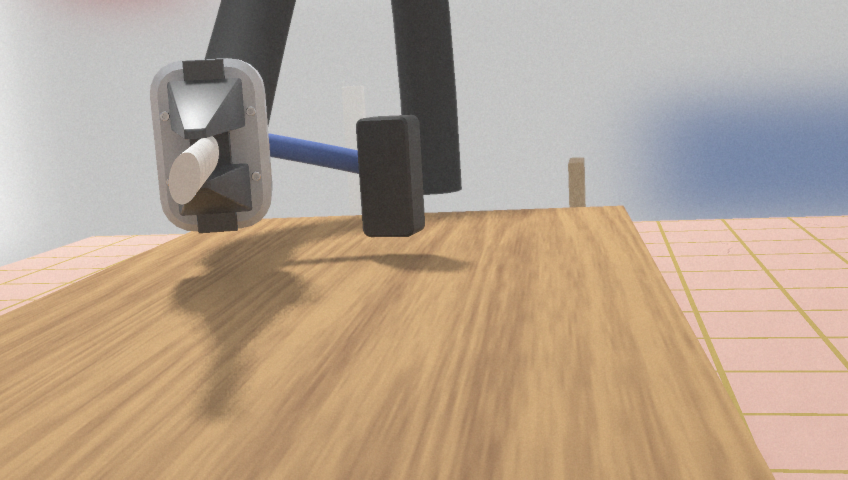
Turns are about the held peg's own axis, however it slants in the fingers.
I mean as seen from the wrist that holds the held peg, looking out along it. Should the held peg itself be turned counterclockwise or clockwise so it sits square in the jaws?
clockwise
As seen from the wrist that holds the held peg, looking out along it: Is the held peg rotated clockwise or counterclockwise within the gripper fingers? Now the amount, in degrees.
13.7° counterclockwise
